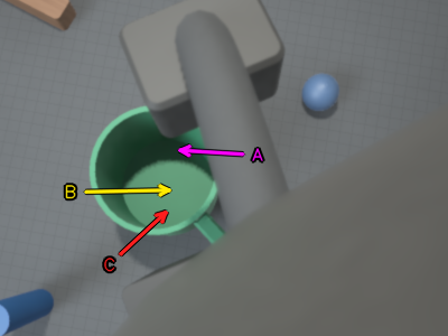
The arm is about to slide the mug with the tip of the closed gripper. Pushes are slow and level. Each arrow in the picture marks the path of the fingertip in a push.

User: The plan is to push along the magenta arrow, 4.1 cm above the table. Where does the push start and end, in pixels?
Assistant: From (242, 154) to (180, 150)

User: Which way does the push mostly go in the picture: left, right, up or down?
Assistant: left

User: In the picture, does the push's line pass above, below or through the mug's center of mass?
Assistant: Above it

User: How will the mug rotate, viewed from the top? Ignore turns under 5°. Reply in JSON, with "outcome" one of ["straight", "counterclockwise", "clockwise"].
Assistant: {"outcome": "counterclockwise"}
